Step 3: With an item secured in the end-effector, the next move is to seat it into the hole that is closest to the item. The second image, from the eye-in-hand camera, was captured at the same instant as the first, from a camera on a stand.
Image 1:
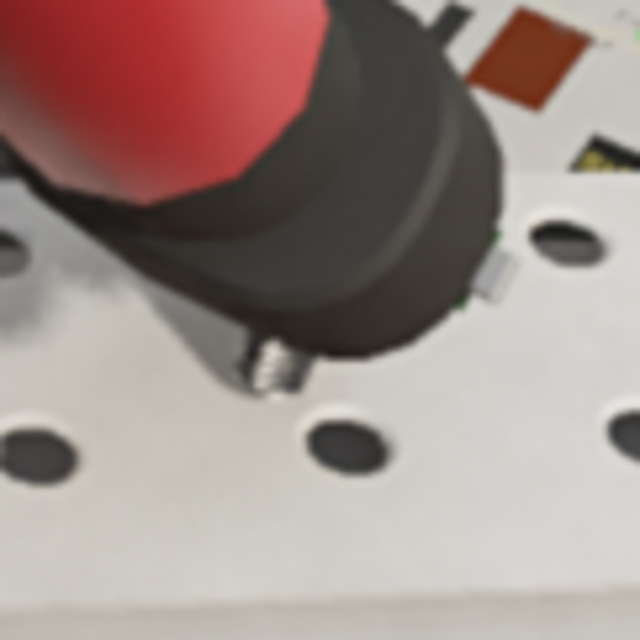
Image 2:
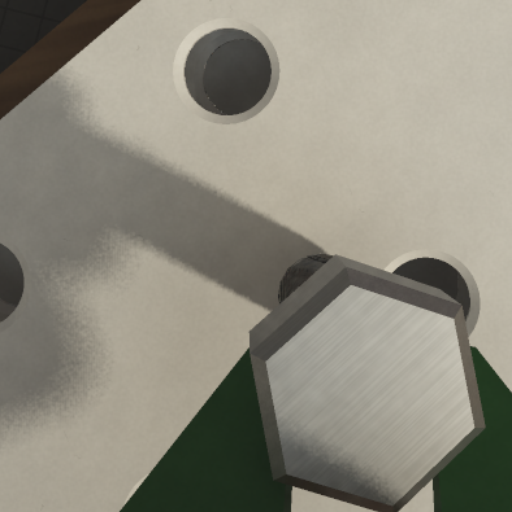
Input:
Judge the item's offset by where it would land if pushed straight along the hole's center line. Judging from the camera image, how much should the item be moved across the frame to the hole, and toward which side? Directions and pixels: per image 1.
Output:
18.5 mm toward the right
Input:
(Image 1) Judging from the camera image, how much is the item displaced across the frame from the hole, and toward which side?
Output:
18.5 mm toward the left
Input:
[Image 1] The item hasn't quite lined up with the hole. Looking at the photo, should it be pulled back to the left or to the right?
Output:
It should be pulled back to the right.
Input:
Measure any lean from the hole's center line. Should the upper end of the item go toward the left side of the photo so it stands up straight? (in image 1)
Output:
Yes
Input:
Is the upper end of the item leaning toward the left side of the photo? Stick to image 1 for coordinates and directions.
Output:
No
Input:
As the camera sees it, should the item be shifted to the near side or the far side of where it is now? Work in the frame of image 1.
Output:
the near side
